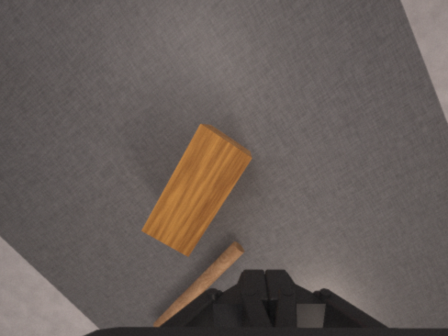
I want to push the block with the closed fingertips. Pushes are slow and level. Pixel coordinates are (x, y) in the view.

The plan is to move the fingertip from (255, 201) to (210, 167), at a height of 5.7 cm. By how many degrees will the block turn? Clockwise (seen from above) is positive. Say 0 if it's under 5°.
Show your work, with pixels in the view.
In the view, it goes mostly left.
The center of mass is at (200, 187). Projected to the push's height, it's at (197, 191).
The push's line passes above the center of mass.
Pushing left, above the center of mass, turns it counterclockwise.
Answer: -43
